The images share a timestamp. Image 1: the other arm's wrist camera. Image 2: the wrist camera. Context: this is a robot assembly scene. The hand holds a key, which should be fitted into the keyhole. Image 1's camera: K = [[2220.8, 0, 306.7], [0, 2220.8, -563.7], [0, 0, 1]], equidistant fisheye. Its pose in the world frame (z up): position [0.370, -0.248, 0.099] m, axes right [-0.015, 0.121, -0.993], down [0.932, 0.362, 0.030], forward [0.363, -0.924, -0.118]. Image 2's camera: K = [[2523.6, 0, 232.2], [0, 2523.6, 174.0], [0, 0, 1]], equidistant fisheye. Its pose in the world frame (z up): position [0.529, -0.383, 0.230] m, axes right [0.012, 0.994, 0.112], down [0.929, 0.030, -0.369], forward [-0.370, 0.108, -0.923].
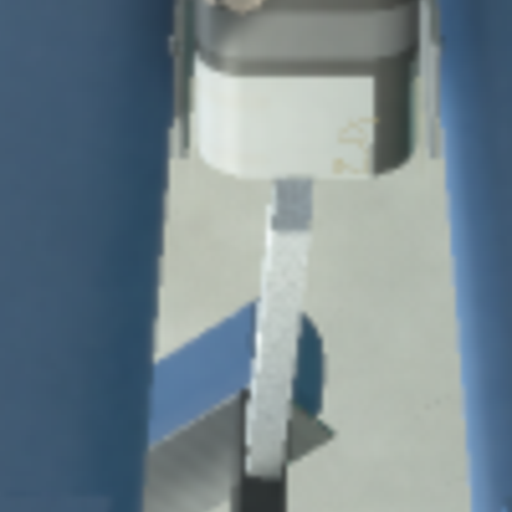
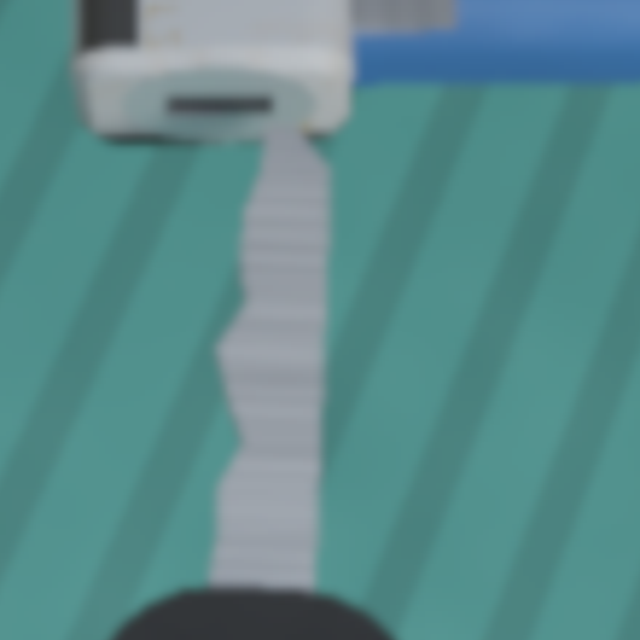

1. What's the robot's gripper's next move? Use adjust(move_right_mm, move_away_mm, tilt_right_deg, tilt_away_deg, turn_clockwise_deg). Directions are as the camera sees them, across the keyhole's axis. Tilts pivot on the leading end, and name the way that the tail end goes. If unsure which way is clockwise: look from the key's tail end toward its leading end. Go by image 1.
adjust(0.3, 3.8, 5, -3, 0)
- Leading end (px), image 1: (294, 168)
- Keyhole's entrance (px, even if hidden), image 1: (298, 108)
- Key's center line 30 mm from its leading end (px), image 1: (264, 445)
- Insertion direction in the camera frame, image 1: [0.00, -0.93, -0.36]
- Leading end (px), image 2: (280, 134)
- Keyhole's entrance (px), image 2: (219, 105)
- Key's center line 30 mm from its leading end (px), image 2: (258, 596)
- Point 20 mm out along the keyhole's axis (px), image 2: (222, 410)
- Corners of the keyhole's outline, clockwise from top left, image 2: (164, 96), (273, 95), (273, 113), (166, 114)
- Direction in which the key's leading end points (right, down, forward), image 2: [0.05, -0.90, 0.43]
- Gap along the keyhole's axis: 2.2 mm
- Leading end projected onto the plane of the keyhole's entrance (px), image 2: (280, 102)
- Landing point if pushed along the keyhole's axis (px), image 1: (294, 144)
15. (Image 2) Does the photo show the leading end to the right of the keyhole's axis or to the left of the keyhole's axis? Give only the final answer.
Right
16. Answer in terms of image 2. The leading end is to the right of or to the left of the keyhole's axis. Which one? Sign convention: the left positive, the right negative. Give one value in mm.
-3.8
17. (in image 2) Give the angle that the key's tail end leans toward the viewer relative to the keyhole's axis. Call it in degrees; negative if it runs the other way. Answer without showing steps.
5
